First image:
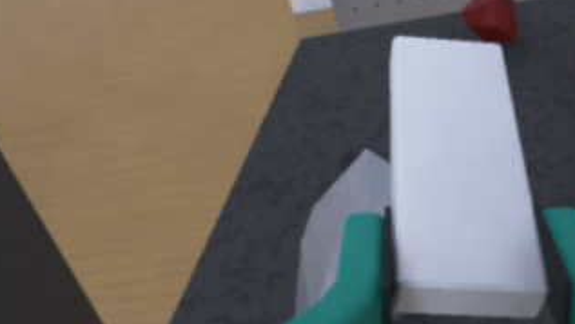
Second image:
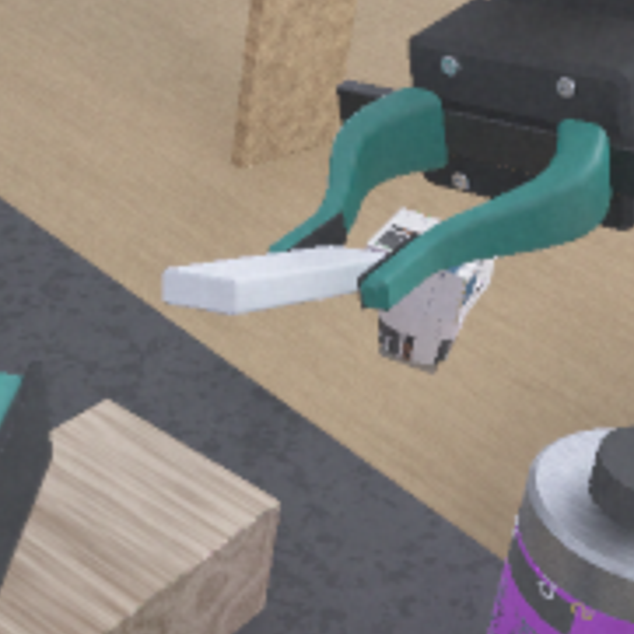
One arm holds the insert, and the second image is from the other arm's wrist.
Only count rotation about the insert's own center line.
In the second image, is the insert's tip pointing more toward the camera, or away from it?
Toward
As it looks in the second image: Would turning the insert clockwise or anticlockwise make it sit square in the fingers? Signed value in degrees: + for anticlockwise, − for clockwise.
-7
